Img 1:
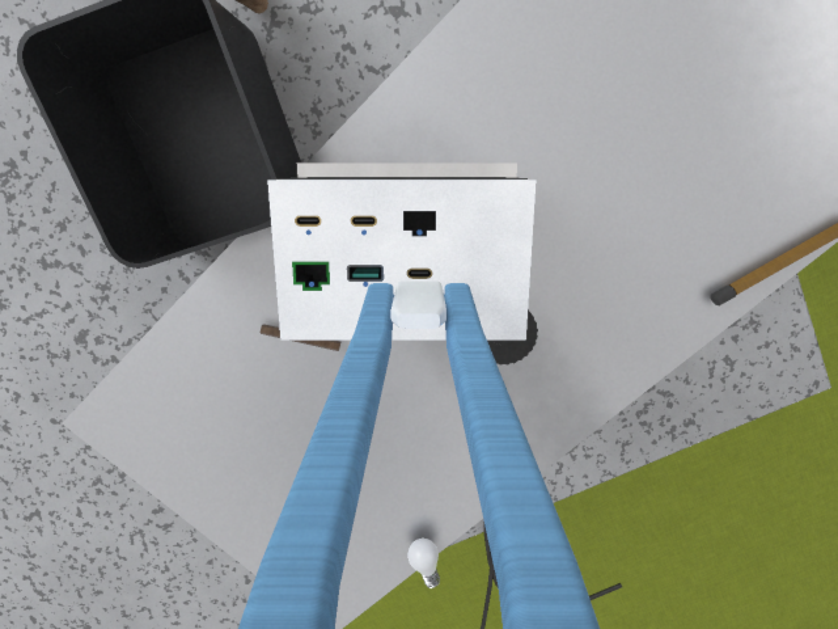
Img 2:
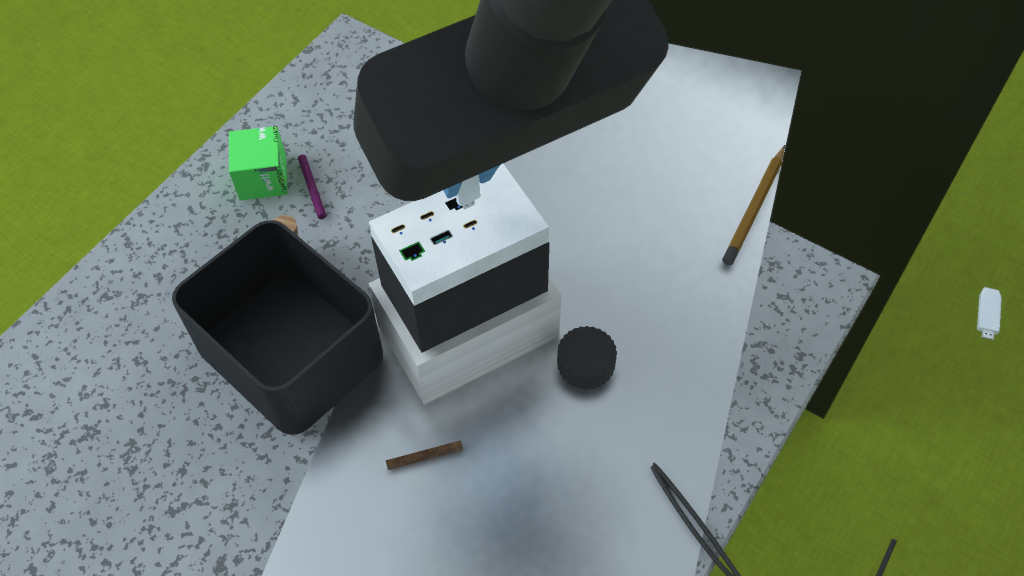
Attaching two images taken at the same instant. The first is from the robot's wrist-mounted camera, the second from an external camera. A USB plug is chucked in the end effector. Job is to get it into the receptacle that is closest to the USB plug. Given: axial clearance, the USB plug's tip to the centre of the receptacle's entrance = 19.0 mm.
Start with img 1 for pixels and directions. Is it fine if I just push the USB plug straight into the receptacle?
Yes. It's lined up and straight, so slide it straight in.
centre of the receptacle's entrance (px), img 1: (419, 273)
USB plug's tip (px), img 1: (419, 284)
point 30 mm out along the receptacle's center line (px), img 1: (419, 291)
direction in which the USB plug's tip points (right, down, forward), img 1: [0.01, -0.28, 0.96]
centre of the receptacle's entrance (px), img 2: (470, 224)
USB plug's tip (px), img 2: (469, 206)
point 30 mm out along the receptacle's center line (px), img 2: (468, 195)
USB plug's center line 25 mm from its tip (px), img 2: (467, 180)
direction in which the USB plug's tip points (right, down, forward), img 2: [0.01, 0.54, 0.84]
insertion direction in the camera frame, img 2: [0.01, 0.54, 0.84]
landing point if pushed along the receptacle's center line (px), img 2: (470, 224)
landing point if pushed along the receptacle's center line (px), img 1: (419, 273)
